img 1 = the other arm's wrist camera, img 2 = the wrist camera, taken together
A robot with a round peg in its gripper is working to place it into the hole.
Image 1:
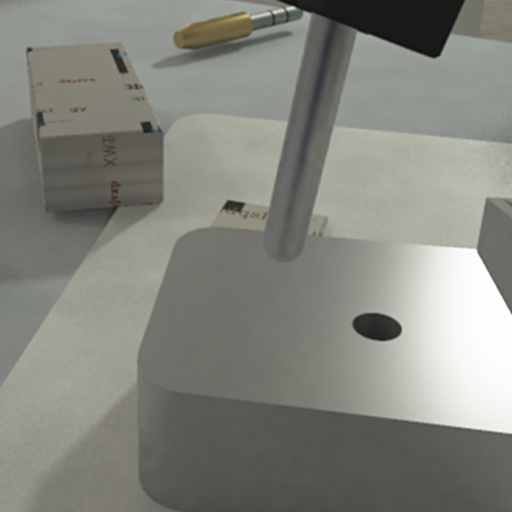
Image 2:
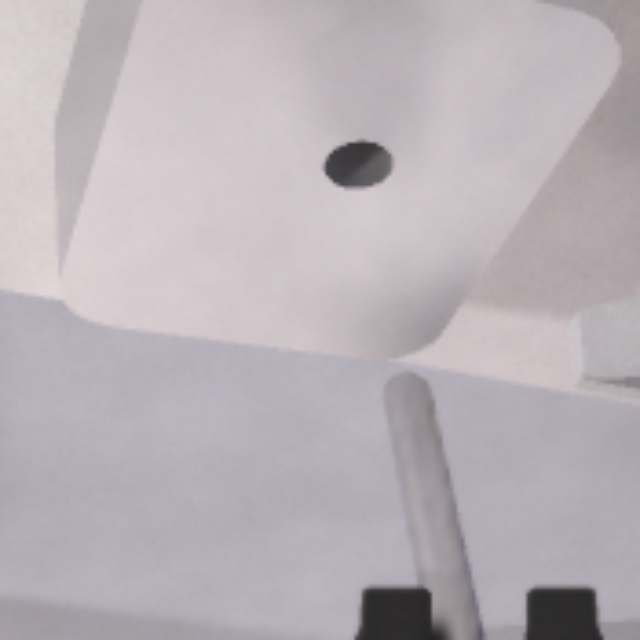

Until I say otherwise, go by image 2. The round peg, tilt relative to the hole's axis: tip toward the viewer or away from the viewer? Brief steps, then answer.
If it were straight, the round peg would be seen about 58° from end-on
It's seen about 51° from end-on
Its rear end leans 58 - 51 = 7° toward the viewer, so its tip points away from the viewer
Answer: away
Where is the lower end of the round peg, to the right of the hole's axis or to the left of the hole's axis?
right
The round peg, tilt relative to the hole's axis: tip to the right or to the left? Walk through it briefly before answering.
Tip at (403, 378)
30 mm back along its center line: (447, 592)
If it were straight, that would be at (434, 609)
The difference has a component of 14.3 px to the right
At about 9.19 px/mm, that's 14.3 / 9.19 = 1.6 mm
Its rear end leans asin(1.6 / 30) = 3° that way, so its tip points to the left
Answer: left
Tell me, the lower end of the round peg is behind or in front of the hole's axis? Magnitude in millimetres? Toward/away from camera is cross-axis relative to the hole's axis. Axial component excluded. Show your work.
Image 2: tip at (403, 378), hole at (359, 165)
Image 1: tip at (279, 259), hole at (377, 326)
Let g be the gap along the axis, d the offset away from image 2's camera, and s the offset to the right in image 2
s ≈ 1.8 mm
In image 2 it looks 24.3 mm out along the axis: 0.77 g + 0.64 d = 24.3
In image 1 it looks 7.3 mm out along the axis: 0.83 g - 0.29 d - 0.48 s = 7.3
Solving: g = 16.3 mm, d = 18.4 mm
Answer: 18.4 mm behind
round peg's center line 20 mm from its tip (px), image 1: (308, 132)
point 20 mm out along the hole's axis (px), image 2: (378, 316)
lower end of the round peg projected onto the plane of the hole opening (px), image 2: (388, 264)
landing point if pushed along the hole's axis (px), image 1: (272, 350)
